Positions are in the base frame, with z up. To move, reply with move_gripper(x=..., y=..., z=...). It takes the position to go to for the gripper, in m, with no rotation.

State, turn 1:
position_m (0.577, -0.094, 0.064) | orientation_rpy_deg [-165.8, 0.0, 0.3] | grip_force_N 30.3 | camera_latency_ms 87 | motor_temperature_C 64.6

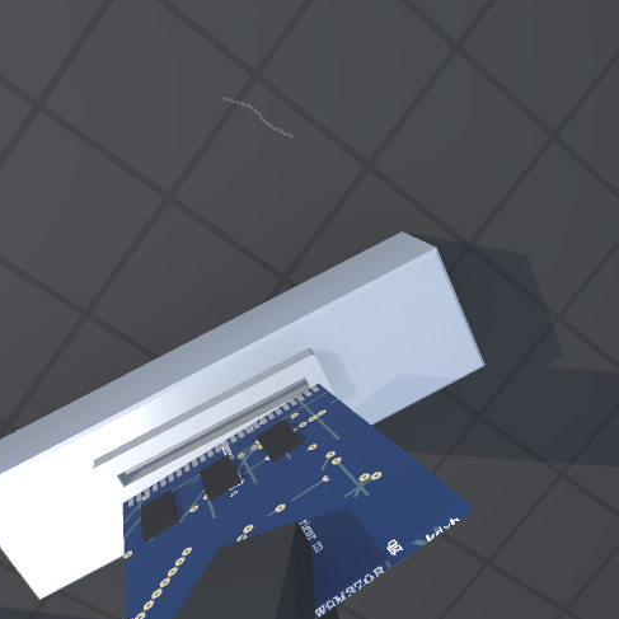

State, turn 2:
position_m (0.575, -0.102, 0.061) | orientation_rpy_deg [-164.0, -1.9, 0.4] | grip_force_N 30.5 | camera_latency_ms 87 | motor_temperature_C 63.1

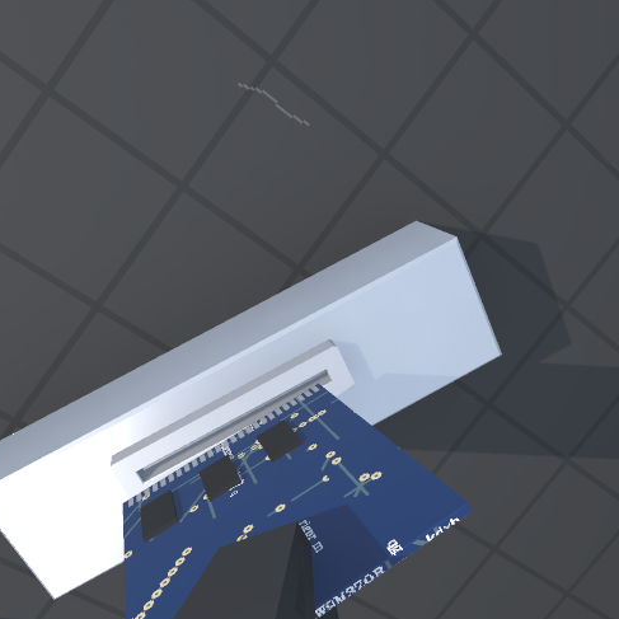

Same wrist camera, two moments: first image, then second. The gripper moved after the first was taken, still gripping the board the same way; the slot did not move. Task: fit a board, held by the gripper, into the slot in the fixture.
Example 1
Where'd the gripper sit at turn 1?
(0.577, -0.094, 0.064)

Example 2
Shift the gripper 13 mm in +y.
move_gripper(x=0.575, y=-0.089, z=0.061)

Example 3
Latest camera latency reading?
87 ms
